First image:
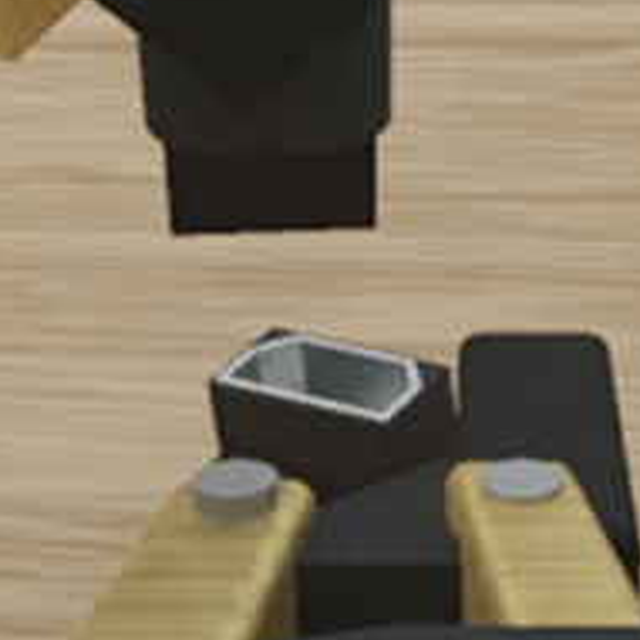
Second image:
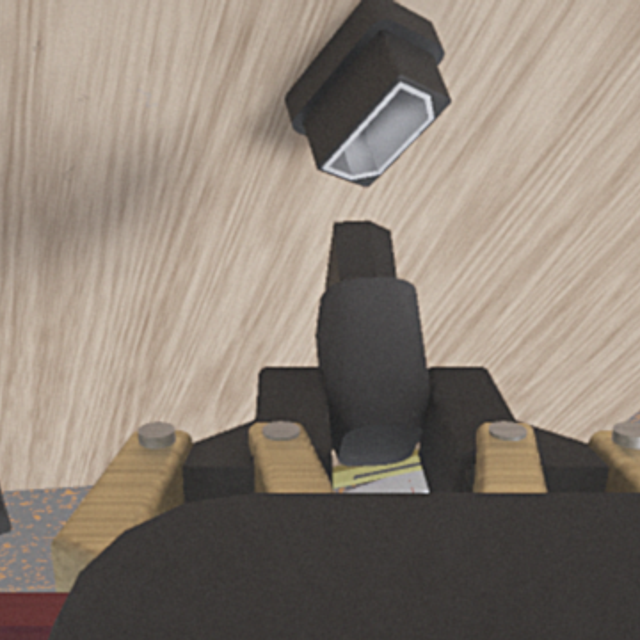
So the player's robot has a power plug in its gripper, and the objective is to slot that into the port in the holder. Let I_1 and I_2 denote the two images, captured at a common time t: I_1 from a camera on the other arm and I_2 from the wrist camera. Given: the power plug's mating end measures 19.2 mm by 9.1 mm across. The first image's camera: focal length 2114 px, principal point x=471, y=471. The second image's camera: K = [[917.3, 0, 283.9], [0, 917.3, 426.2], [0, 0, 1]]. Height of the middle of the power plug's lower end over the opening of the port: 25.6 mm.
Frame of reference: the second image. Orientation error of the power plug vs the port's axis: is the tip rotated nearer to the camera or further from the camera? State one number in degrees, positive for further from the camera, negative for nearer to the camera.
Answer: -3
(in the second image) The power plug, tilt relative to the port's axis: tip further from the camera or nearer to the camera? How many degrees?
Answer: nearer, 3 degrees
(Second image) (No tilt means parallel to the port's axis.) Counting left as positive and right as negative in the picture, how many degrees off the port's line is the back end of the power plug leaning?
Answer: 9°
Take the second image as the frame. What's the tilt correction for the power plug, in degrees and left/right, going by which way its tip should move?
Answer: 9° left
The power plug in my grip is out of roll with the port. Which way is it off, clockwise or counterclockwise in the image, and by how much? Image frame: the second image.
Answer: Counterclockwise, by 35°.
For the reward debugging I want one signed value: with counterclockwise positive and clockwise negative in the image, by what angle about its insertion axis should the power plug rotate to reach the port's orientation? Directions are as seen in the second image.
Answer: -35°
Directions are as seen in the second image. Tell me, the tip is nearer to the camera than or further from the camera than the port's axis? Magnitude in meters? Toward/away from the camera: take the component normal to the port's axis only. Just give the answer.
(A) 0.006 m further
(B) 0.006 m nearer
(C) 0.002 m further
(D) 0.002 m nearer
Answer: B
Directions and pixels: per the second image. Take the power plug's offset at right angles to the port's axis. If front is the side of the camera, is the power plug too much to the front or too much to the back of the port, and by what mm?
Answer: Too much to the front, 6 mm.
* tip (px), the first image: x=272, y=207
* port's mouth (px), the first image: x=327, y=373
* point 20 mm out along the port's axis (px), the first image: x=303, y=203
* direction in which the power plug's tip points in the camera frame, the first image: [-0.02, 0.75, 0.66]
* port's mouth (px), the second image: x=383, y=137
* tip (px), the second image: x=356, y=254
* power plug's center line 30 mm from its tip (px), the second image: x=376, y=429
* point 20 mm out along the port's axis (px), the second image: x=414, y=225
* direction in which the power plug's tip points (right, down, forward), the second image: [-0.07, -0.93, 0.37]
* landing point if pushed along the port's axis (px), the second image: x=319, y=136
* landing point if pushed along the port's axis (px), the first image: x=307, y=434
